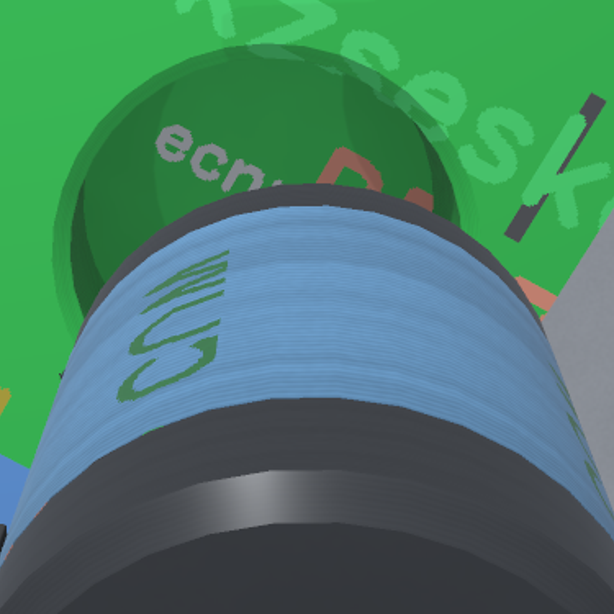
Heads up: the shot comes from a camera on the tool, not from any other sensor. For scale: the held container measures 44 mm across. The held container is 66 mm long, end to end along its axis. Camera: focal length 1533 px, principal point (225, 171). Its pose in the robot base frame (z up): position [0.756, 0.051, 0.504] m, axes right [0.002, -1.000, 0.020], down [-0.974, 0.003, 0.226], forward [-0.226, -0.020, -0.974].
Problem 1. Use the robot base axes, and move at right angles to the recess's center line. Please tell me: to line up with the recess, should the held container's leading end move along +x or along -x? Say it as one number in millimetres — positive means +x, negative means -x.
0.7

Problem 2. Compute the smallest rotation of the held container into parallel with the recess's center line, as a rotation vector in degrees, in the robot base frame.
[4, 4, 0]

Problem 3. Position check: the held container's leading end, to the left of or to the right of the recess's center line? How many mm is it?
Right, 1.6 mm

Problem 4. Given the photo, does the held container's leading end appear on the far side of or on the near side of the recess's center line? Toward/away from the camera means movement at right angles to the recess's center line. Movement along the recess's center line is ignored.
Far side

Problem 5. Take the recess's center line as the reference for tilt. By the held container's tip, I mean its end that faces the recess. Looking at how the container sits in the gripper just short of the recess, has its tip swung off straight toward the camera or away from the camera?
Its tip has swung 3.7° toward the camera.

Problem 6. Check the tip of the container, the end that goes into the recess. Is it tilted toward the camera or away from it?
Toward the camera

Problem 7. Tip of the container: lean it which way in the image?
Left

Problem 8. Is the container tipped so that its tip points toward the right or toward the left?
Its tip points toward the right.

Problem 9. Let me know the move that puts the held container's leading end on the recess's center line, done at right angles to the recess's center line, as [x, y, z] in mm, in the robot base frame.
[0.7, 1.8, 0.0]
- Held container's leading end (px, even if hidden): (310, 408)
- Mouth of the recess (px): (267, 256)
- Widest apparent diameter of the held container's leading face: 443 px
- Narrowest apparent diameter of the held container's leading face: 400 px
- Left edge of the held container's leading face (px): (95, 438)
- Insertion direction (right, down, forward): [-0.02, -0.23, 0.97]
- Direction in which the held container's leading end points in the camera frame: [0.05, -0.30, 0.95]
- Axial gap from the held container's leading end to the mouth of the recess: 46.4 mm
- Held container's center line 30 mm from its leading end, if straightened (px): (341, 567)
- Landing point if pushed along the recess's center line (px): (281, 262)
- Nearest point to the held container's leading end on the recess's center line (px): (291, 400)
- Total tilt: 5.9 deg
